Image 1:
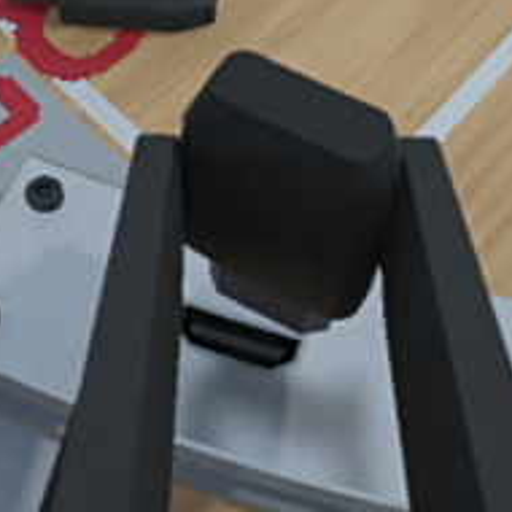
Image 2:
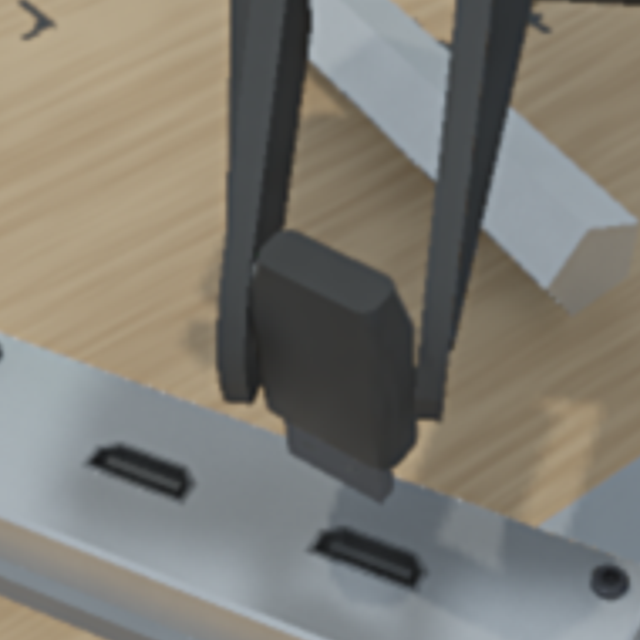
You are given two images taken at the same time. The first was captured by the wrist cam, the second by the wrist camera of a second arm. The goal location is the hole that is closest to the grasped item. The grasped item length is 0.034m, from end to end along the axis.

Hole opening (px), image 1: (236, 339)
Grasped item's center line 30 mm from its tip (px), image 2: (328, 299)
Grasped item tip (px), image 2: (345, 467)
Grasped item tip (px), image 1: (268, 299)
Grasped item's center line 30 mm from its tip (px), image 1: (295, 136)
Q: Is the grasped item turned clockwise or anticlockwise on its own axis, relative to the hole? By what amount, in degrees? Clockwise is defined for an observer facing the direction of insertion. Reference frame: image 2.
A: Clockwise, 11°
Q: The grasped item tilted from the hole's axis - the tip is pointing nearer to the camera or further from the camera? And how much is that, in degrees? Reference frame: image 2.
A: Further, 6°
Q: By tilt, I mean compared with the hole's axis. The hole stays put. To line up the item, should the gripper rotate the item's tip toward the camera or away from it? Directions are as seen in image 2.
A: Rotate the tip 6° toward the camera.
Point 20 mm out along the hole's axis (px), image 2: (375, 451)
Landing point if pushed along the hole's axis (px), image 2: (342, 548)
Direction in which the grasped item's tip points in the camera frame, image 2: [0.09, 0.52, 0.85]
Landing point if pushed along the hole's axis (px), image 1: (267, 345)
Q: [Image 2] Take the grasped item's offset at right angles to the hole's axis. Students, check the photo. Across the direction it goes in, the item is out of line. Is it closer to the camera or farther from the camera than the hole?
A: Farther
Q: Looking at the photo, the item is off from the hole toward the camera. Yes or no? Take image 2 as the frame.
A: No
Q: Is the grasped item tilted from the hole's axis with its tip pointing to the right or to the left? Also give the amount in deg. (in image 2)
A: Right, 4°
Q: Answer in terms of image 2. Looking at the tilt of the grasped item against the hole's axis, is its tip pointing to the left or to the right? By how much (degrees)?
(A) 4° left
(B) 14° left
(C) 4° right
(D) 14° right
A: C
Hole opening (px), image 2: (370, 555)
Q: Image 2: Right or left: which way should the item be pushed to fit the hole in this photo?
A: It should be pushed to the right.
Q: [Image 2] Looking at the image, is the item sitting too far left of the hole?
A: Yes
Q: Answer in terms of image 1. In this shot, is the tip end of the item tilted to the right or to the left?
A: It's tilted to the left.
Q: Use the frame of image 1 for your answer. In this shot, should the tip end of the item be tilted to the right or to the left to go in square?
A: It should be tilted to the right.
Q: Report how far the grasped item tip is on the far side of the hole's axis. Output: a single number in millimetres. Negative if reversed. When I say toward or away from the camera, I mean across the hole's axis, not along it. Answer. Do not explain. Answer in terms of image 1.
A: -1
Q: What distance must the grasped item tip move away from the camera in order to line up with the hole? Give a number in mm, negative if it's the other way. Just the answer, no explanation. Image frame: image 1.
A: 1
